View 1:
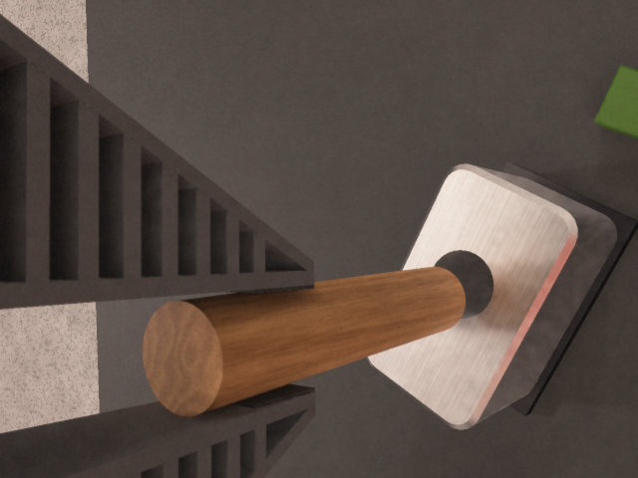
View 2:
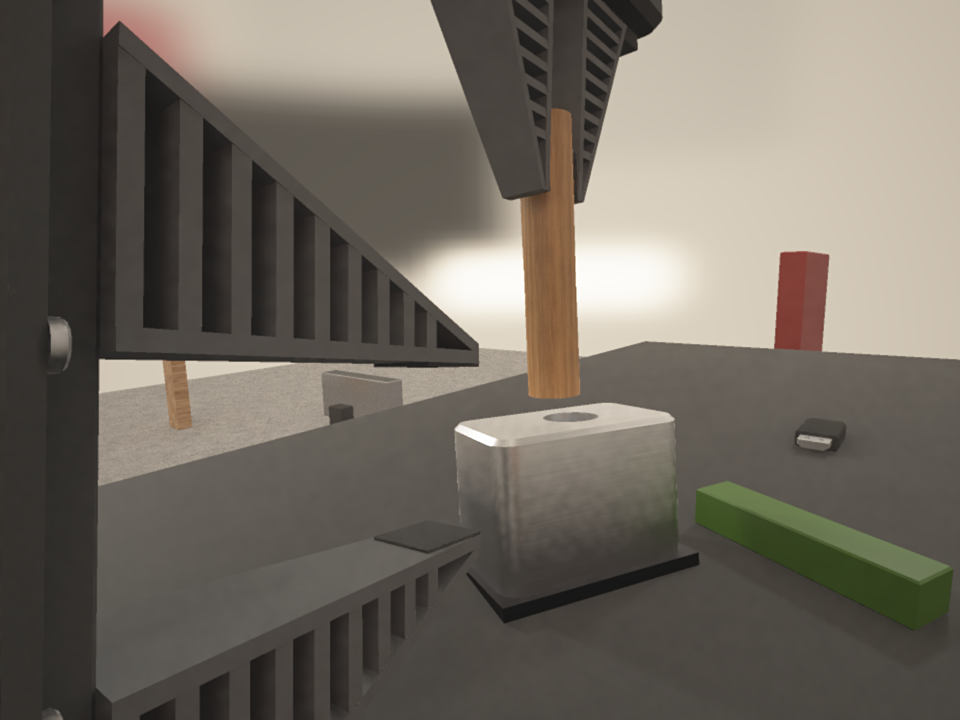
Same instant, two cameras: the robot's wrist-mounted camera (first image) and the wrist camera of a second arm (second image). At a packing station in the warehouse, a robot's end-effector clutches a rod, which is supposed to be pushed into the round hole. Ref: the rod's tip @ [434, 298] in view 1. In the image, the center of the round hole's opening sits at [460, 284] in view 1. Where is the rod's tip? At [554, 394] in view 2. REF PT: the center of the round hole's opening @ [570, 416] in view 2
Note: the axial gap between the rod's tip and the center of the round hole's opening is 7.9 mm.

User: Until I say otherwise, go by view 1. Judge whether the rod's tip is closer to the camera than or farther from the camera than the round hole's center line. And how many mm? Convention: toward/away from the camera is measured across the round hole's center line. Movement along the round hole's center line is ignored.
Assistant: 4.1 mm farther

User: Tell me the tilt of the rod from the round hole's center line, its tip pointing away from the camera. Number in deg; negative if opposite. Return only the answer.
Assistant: 1

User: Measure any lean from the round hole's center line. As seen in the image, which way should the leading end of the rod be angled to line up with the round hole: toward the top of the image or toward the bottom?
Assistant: bottom

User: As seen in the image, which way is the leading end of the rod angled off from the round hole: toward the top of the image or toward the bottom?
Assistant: top

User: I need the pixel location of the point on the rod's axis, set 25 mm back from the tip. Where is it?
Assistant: [386, 310]

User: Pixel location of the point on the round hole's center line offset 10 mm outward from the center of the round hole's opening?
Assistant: [443, 286]

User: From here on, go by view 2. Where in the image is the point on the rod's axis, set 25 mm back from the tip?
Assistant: [551, 316]

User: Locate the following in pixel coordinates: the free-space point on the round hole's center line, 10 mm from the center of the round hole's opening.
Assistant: [569, 386]

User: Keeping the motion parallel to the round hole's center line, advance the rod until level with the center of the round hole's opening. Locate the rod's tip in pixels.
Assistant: [555, 418]

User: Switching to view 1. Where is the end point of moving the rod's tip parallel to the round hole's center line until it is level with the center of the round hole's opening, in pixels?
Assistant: [448, 296]
